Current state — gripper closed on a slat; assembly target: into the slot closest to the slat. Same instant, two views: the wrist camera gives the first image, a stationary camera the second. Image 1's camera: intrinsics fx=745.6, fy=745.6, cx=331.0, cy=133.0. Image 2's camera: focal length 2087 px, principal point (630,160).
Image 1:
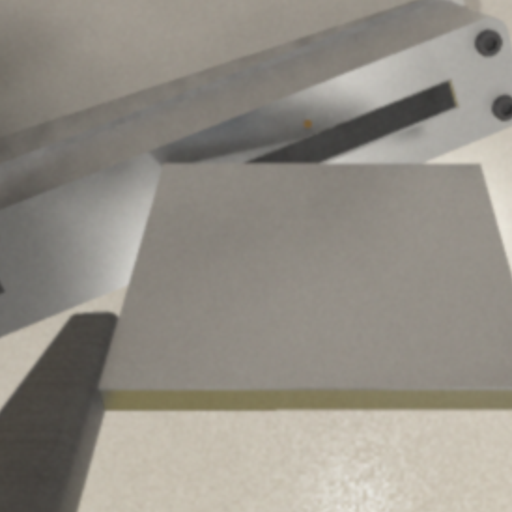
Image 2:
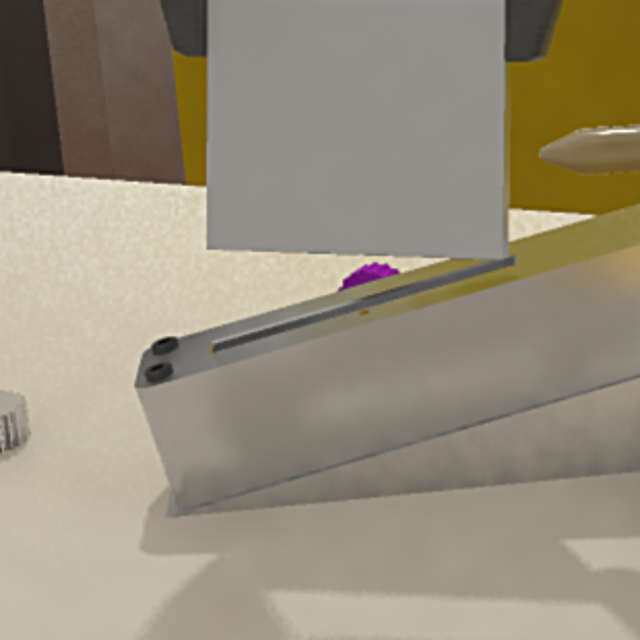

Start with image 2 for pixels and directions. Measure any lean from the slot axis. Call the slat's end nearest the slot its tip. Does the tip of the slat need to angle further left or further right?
Further right
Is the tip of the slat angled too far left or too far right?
Too far left
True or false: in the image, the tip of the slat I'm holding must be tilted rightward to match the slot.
True
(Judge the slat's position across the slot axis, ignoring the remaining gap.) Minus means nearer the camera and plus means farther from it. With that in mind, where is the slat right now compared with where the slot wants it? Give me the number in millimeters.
+0.8 mm
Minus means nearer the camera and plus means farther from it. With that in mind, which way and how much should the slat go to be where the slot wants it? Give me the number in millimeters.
-0.8 mm
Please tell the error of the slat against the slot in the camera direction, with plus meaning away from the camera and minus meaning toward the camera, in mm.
+0.8 mm
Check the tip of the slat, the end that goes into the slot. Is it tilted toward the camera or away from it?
Toward the camera
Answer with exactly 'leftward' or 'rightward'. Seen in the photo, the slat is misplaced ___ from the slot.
rightward
